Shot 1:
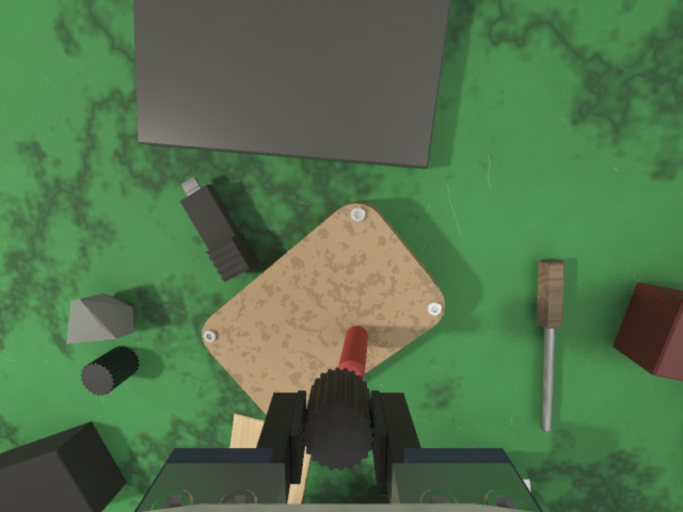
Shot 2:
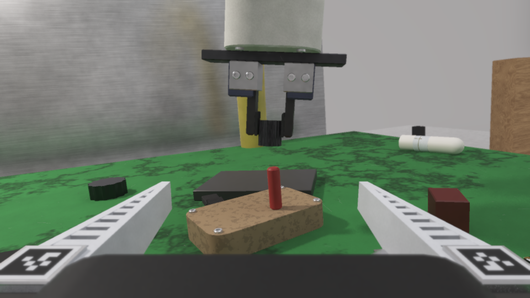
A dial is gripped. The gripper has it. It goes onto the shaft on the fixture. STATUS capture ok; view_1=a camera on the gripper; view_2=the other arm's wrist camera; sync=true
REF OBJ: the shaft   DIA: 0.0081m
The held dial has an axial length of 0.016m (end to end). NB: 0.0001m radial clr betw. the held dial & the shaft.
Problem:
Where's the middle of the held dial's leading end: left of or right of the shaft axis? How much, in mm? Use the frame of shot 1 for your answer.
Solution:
2 mm left

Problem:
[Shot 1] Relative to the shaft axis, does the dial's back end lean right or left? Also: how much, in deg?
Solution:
4.6 deg right

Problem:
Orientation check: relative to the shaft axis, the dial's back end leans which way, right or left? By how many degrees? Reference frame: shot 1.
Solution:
4.6 deg right

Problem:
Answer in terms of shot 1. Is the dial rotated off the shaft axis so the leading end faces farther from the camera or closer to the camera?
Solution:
farther

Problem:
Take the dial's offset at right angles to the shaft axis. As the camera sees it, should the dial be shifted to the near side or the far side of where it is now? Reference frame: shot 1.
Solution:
the far side
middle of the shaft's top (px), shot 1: [350, 375]
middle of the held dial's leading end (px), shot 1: [339, 395]
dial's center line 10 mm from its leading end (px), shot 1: [338, 419]
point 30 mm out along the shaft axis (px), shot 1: [337, 453]
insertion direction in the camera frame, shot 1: [0.12, -0.20, 0.97]
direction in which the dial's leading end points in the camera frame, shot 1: [0.03, -0.12, 0.99]
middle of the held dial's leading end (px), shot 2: [269, 145]
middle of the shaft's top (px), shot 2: [273, 167]
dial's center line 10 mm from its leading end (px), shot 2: [270, 129]
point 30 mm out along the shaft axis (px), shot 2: [269, 120]
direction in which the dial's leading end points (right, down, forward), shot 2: [-0.03, 1.00, 0.09]
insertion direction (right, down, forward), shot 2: [0.08, 0.98, 0.16]
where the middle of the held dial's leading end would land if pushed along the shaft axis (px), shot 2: [271, 166]
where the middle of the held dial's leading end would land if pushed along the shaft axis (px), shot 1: [345, 367]
